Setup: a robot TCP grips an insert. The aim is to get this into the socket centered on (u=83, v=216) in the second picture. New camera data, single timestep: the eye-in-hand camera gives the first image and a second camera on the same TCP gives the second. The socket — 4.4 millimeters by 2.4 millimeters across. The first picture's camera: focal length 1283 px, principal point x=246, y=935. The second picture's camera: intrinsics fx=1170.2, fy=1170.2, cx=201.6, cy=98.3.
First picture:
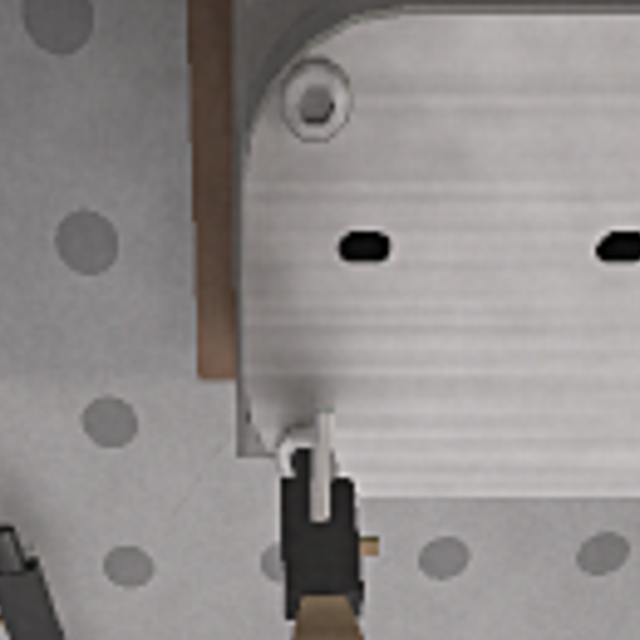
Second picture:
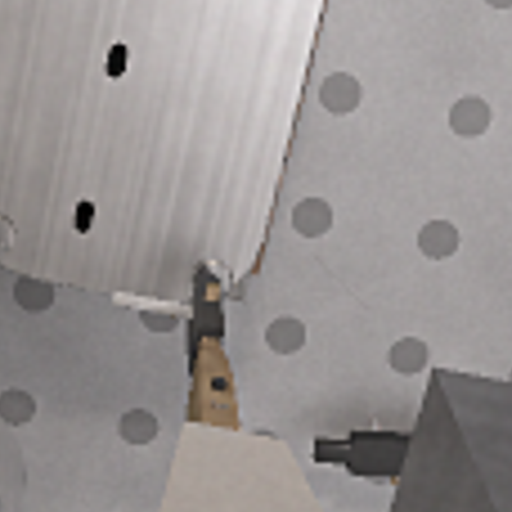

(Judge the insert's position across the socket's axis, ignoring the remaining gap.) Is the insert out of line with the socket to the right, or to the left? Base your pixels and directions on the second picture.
right
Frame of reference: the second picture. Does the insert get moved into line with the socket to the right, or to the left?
left
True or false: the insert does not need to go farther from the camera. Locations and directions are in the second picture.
True
